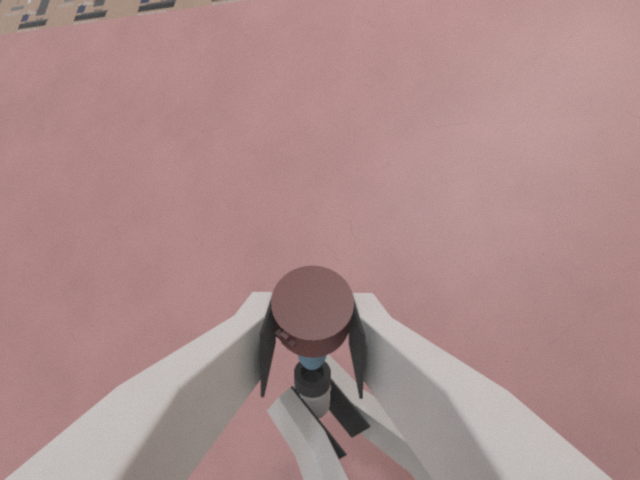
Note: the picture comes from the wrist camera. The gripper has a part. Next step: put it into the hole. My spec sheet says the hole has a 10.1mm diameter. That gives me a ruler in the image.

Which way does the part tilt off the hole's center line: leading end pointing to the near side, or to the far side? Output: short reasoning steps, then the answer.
If it were straight, the part would be seen about 40° from end-on
It's seen about 19° from end-on
Its tail end leans 40 - 19 = 21° to the near side, so its leading end points to the far side
Answer: Far side
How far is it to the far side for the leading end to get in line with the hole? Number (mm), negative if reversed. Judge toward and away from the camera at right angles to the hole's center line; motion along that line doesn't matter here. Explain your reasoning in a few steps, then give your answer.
Leading end at [312, 358], hole at [312, 371]
Gap along the axis ≈ 6.6 mm
Pushed straight in, it lands at [311, 368]
Its miss has a component of 3.3 px to the far side
Scale that way ≈ 1.95 px/mm
Offset = 3.3 / 1.95 = 1.7 mm
Answer: -1.7
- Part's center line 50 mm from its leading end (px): [312, 303]
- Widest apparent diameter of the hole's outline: 24 px
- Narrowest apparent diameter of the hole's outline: 20 px
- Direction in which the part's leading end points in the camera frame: [0.01, 0.59, 0.81]
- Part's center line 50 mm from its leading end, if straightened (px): [312, 263]
